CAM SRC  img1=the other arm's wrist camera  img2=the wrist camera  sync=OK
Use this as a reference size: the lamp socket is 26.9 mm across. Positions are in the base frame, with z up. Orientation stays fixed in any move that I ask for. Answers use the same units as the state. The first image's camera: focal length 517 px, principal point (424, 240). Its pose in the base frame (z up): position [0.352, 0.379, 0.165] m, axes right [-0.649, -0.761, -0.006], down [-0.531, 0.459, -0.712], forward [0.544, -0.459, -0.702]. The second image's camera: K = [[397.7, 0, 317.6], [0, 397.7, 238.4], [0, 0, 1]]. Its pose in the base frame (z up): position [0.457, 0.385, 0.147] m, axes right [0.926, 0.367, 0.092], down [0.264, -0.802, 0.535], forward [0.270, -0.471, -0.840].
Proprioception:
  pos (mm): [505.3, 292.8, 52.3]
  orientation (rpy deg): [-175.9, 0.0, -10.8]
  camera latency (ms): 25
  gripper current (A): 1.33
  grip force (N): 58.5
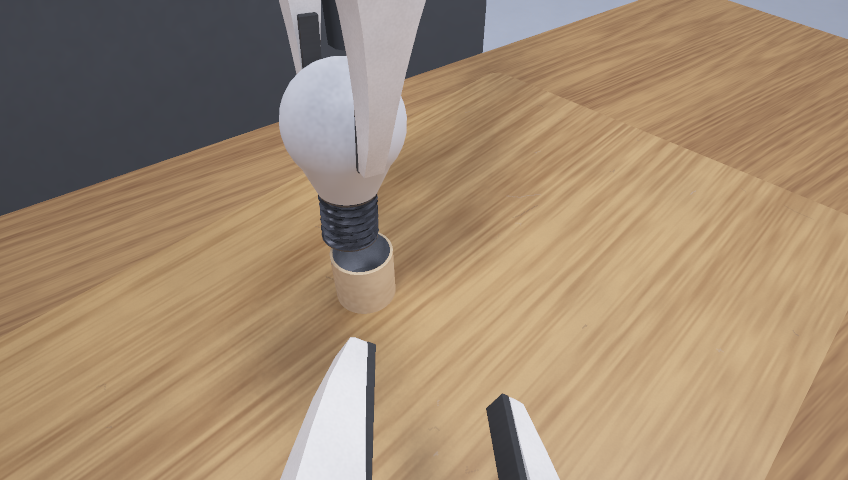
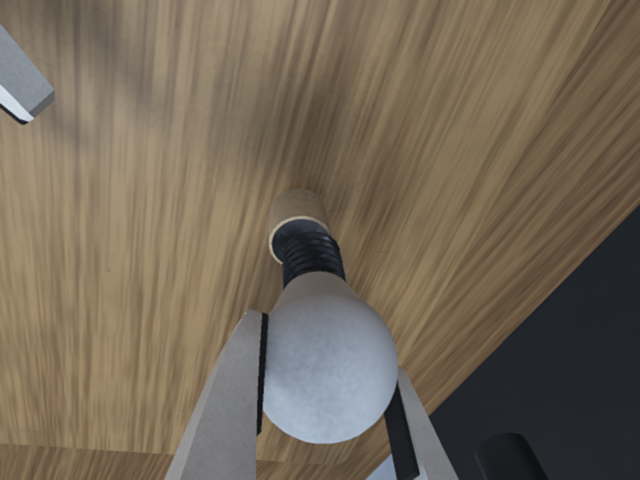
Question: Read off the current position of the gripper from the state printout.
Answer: [505.3, 292.8, 52.3]
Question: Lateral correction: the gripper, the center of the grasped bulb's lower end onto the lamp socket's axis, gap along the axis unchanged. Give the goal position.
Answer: [502.0, 290.3, 52.3]
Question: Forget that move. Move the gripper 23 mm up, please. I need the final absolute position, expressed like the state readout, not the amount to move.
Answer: [505.3, 292.8, 75.3]
